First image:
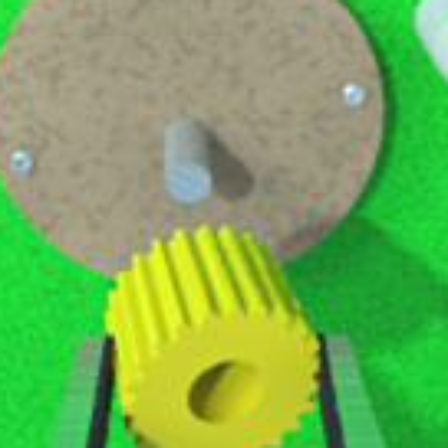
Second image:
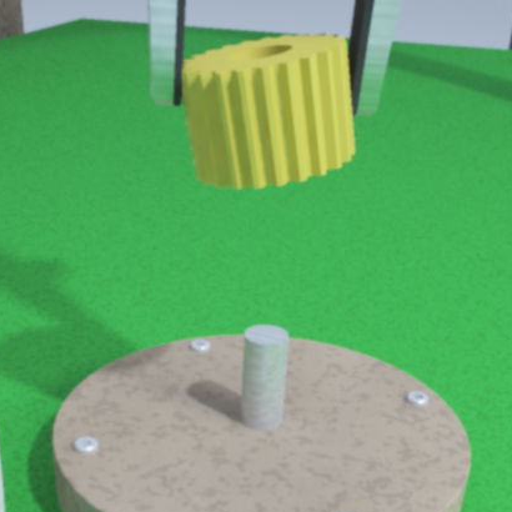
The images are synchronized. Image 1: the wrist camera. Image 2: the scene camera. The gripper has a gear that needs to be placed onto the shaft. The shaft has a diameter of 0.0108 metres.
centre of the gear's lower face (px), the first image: (196, 302)
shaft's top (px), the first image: (188, 183)
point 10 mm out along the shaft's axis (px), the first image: (189, 207)
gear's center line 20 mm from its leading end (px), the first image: (222, 381)
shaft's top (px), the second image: (266, 334)
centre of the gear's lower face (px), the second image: (274, 162)
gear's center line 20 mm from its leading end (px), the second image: (261, 65)
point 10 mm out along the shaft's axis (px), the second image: (268, 296)
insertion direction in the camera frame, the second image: [-0.03, 0.84, 0.54]
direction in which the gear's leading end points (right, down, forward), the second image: [0.16, 0.83, 0.54]
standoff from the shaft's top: 41 mm
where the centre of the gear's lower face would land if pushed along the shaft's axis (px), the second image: (264, 334)
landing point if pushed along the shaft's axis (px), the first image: (191, 184)
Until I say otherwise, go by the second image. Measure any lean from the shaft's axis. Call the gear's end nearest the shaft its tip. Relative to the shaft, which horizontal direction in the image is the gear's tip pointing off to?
Right
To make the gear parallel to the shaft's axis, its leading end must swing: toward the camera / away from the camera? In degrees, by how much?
toward, 1°
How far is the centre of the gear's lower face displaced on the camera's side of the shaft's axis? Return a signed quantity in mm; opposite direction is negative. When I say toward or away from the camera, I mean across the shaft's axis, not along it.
0
